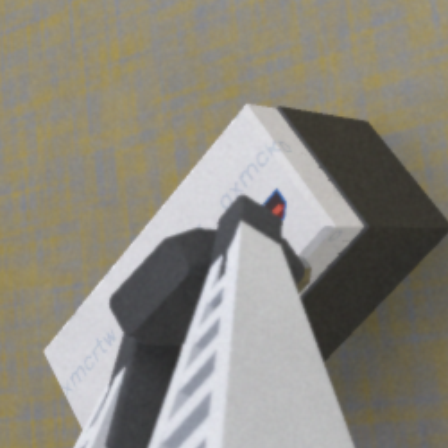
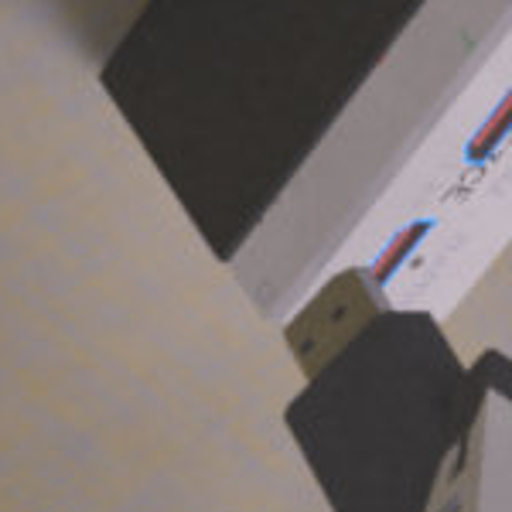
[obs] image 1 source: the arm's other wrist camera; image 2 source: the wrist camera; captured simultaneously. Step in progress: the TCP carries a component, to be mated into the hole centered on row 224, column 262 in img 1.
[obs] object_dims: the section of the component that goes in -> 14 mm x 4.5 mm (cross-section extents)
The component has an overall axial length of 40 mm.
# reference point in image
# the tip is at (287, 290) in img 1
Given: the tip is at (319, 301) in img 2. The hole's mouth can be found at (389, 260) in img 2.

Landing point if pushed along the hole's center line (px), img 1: (309, 288)
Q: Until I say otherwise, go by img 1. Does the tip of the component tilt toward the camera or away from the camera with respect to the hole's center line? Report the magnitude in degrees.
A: Away, 4°
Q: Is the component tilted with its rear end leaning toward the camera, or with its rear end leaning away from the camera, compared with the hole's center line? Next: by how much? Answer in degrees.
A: Toward, 4°
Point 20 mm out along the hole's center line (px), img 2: (471, 373)
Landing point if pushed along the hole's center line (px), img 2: (291, 259)
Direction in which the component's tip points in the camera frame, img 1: [0.50, 0.20, 0.84]
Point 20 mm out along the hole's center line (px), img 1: (195, 224)
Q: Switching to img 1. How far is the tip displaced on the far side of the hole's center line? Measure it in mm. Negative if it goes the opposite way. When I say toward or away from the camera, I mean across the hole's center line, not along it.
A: -11.6
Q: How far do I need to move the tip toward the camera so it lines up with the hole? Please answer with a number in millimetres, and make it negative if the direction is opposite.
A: -11.6
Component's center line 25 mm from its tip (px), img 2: (419, 474)
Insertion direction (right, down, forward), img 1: [0.56, 0.13, 0.82]
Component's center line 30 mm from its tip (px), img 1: (187, 287)
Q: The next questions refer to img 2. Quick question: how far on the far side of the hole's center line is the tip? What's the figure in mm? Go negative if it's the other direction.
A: -14.4
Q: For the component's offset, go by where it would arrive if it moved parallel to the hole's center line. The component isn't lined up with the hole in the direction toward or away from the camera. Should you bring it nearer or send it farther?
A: Farther
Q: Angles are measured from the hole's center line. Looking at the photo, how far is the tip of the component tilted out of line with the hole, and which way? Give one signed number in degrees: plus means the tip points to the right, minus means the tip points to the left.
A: 4°
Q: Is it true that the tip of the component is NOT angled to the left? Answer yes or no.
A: yes
